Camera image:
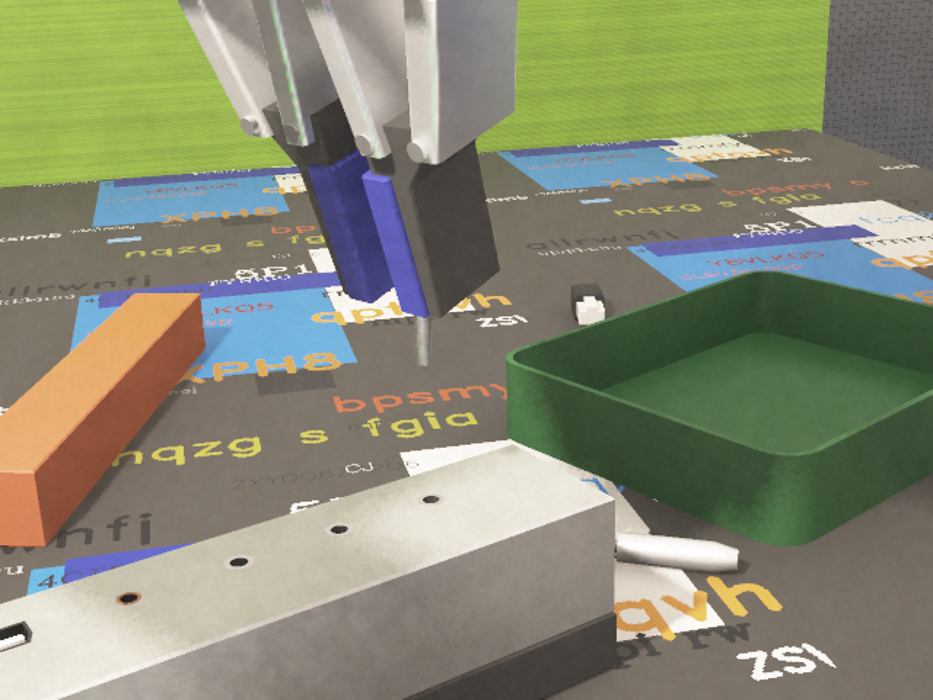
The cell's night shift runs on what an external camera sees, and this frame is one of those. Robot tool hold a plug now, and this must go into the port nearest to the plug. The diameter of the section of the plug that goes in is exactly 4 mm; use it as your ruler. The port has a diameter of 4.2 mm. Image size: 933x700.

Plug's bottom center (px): (423, 364)
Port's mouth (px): (431, 499)

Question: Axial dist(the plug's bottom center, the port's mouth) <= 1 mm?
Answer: No
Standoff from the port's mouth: 35.8 mm
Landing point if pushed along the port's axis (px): (429, 498)

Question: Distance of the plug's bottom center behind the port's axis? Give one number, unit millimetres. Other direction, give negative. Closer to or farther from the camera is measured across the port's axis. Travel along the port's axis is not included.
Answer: 0.9
